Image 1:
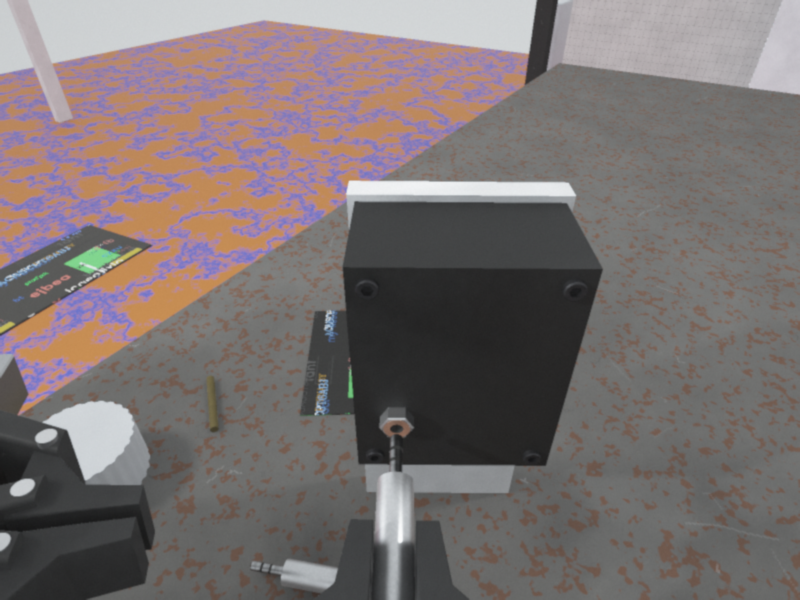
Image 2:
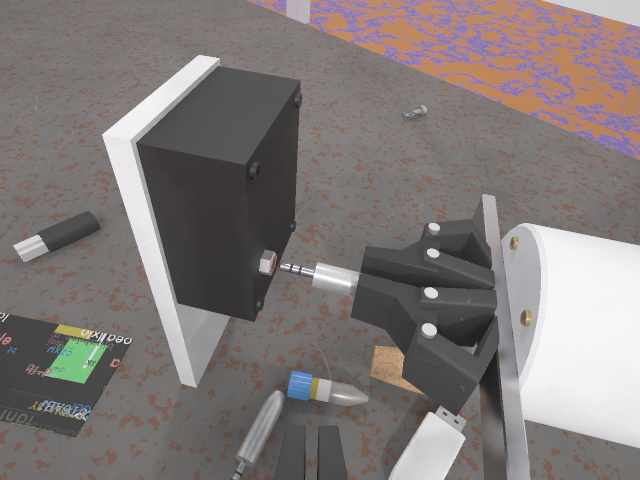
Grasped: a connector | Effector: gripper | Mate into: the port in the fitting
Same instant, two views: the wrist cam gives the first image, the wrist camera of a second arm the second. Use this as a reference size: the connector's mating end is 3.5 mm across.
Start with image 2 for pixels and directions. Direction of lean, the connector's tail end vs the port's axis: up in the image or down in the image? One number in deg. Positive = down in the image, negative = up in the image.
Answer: 1

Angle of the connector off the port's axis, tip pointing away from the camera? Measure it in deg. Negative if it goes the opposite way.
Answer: -1

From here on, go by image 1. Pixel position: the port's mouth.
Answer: x=396, y=428

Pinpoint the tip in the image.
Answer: x=396, y=436

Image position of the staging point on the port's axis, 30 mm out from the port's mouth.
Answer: x=394, y=531

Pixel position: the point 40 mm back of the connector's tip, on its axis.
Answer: x=393, y=590

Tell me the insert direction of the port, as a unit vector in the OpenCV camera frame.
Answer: [0.01, -0.60, 0.80]

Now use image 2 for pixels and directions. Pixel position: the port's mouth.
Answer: x=273, y=263

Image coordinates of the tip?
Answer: x=279, y=265

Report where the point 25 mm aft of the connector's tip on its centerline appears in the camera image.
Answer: x=343, y=281

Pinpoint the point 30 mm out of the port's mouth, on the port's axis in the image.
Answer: x=350, y=281

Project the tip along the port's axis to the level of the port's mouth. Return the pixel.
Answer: x=273, y=264

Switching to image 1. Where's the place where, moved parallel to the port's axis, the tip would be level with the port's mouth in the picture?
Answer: x=396, y=429

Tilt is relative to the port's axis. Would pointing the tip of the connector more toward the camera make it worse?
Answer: Yes

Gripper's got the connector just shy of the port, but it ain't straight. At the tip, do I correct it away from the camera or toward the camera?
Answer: Away
